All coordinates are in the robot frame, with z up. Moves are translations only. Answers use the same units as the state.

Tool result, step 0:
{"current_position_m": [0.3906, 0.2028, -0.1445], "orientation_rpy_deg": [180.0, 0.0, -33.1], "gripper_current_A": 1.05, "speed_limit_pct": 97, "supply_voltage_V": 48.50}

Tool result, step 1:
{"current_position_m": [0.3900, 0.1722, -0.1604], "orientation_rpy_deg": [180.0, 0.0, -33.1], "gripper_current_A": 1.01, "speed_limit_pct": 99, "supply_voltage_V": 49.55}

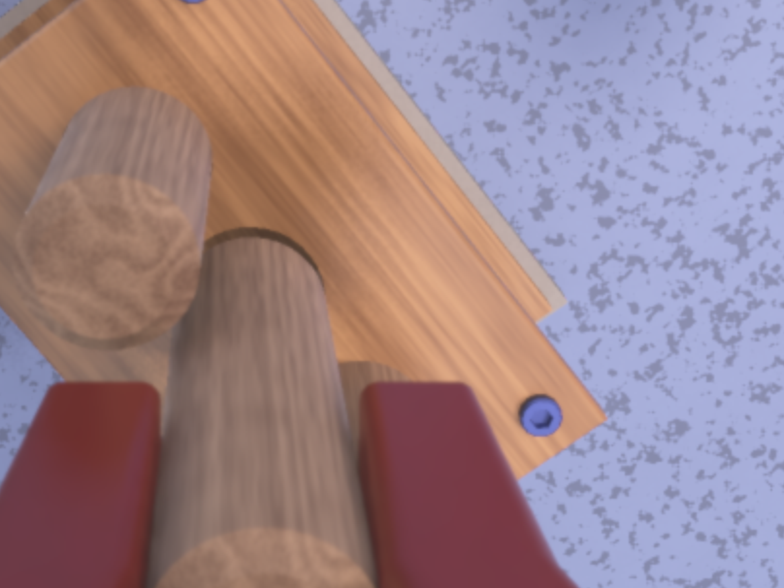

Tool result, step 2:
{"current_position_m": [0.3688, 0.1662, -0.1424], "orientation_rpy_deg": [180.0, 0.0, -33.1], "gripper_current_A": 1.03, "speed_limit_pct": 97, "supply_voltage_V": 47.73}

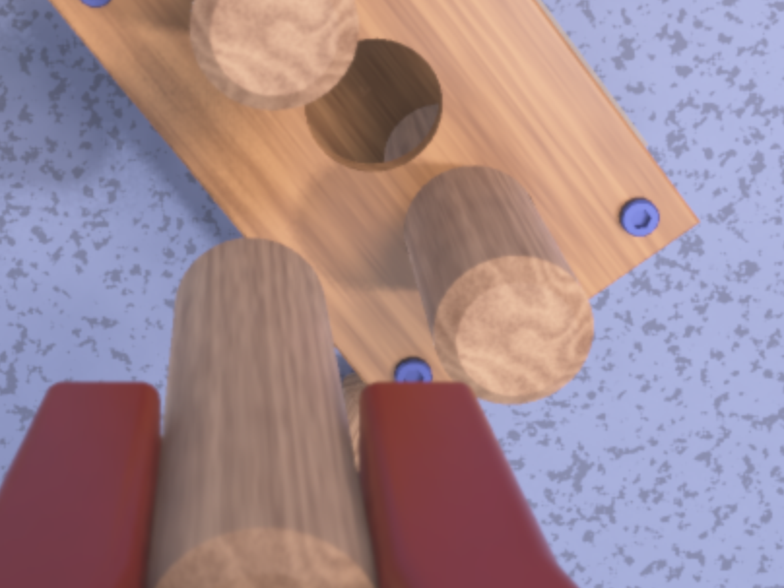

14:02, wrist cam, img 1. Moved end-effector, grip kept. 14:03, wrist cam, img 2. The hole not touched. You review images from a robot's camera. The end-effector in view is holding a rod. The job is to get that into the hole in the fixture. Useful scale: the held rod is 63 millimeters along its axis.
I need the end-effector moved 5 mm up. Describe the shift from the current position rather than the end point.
[0.0000, 0.0000, 0.0050]
